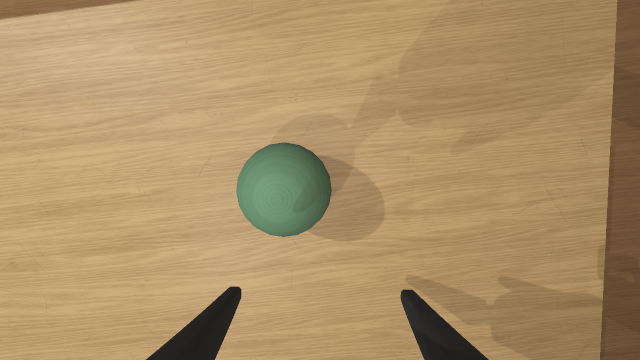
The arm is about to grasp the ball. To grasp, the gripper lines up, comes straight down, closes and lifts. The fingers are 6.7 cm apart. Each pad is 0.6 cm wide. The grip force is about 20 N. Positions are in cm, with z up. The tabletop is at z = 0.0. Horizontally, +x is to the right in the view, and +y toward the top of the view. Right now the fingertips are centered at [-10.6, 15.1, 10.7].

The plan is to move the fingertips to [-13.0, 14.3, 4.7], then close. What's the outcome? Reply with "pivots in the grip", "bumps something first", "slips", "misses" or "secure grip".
misses
